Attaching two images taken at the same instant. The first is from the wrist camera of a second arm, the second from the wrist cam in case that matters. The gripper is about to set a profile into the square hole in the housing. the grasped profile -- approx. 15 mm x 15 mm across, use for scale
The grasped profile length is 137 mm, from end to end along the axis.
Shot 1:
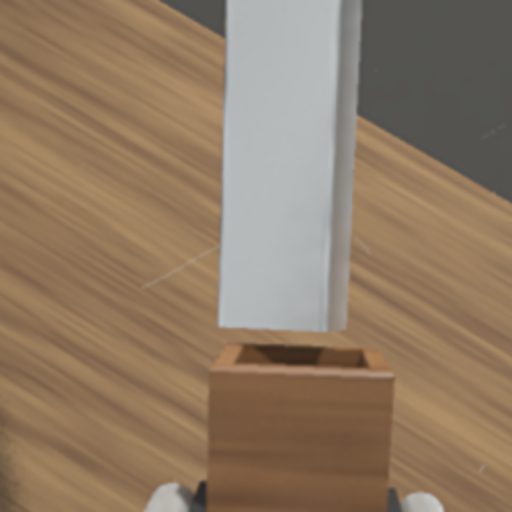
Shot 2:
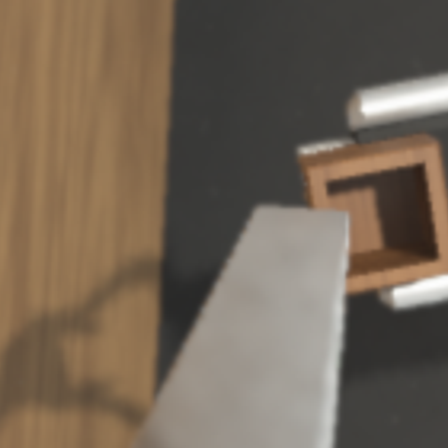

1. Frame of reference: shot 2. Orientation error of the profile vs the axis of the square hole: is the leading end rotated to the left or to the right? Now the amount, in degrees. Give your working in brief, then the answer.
Leading end at (299, 255)
50 mm back along its center line: (279, 330)
If it were straight, that would be at (316, 325)
The difference has a component of 36.8 px to the left
At about 8.14 px/mm, that's 36.8 / 8.14 = 4.5 mm
Its rear end leans asin(4.5 / 50) = 5° that way, so its leading end points to the right
So: 5 degrees right

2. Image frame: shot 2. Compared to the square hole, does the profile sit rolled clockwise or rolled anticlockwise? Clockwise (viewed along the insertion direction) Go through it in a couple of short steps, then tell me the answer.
Across its leading end, its midline runs from (251, 253) to (347, 258)
Matched to the square hole, that would run from (252, 263) to (346, 247)
So it's rolled about 13° clockwise
So: Clockwise

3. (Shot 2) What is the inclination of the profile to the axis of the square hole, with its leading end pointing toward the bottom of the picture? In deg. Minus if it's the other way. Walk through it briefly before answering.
Leading end at (299, 255)
50 mm back along its center line: (279, 330)
If it were straight, that would be at (316, 325)
The difference has a component of 5.7 px toward the bottom of the picture
At about 7.94 px/mm, that's 5.7 / 7.94 = 0.7 mm
Its rear end leans asin(0.7 / 50) = 1° that way, so its leading end points toward the top of the picture
So: -1

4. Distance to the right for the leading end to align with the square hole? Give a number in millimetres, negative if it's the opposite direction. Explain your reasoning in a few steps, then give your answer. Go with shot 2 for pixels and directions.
Leading end at (299, 255), square hole at (382, 221)
Gap along the axis ≈ 1.7 mm
Pushed straight in, it lands at (298, 254)
Its miss has a component of 83.0 px to the left
Scale that way ≈ 6.35 px/mm
Offset = 83.0 / 6.35 = 13.1 mm
So: +13.1

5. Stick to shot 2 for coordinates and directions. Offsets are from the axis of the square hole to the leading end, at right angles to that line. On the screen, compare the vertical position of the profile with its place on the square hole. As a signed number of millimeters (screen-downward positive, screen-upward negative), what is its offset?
+5.3 mm

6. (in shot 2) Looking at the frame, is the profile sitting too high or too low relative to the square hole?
Too low
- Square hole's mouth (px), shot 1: (302, 356)
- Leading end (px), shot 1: (284, 328)
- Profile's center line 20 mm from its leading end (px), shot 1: (289, 179)
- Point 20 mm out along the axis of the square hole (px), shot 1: (308, 189)
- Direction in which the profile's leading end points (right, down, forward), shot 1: [-0.04, 0.99, 0.14]
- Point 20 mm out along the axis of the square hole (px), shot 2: (396, 241)
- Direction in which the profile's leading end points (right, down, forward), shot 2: [0.11, -0.27, 0.96]
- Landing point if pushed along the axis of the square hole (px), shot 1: (283, 340)
